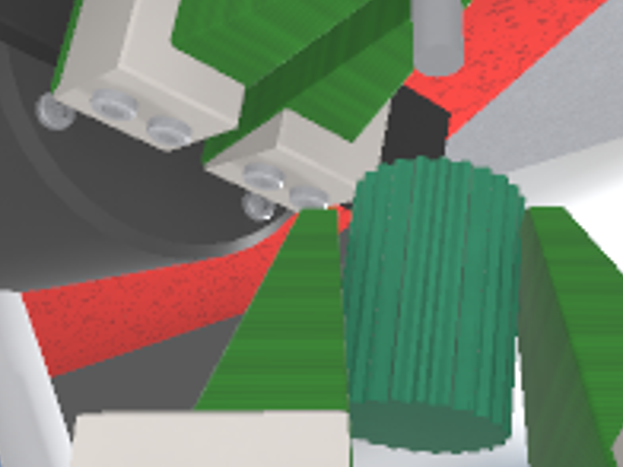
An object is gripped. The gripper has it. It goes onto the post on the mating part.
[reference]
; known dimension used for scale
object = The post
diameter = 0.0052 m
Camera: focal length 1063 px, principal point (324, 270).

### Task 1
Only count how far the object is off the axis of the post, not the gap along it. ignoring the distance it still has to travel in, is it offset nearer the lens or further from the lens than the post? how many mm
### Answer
further from the lens, 1.2 mm

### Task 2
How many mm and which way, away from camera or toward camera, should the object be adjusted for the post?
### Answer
1.2 mm toward the camera.

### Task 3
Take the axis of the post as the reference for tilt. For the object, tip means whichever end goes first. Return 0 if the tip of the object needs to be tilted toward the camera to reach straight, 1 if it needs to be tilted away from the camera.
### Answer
1

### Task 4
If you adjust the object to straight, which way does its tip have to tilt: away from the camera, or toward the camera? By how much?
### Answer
Away from the camera, 3 degrees

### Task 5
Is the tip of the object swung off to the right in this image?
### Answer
Yes.
